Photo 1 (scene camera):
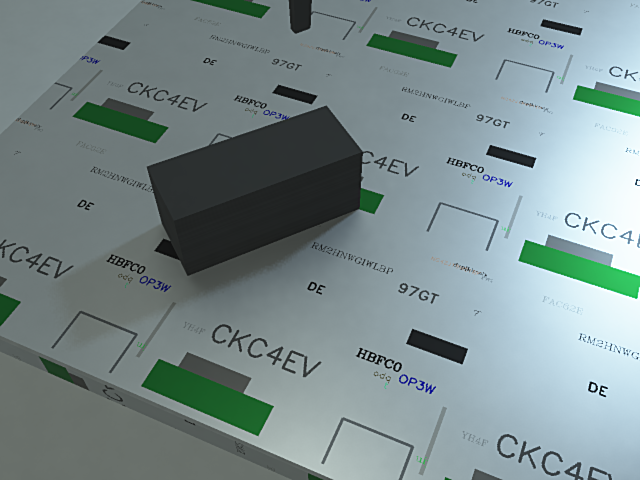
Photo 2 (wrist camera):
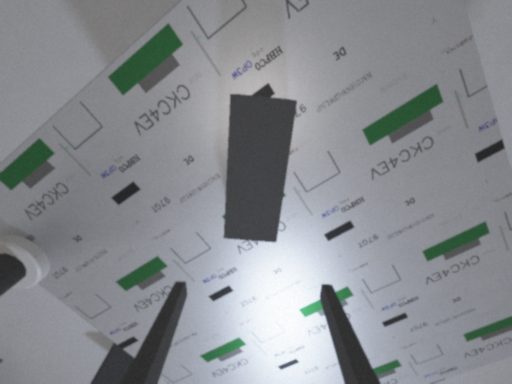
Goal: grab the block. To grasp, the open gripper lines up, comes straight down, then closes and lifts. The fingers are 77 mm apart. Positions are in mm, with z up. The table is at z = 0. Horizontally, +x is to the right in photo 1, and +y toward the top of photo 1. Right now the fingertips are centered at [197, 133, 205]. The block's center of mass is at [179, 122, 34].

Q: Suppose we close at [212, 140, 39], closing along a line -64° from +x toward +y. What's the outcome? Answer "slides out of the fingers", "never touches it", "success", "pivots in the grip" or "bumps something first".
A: success
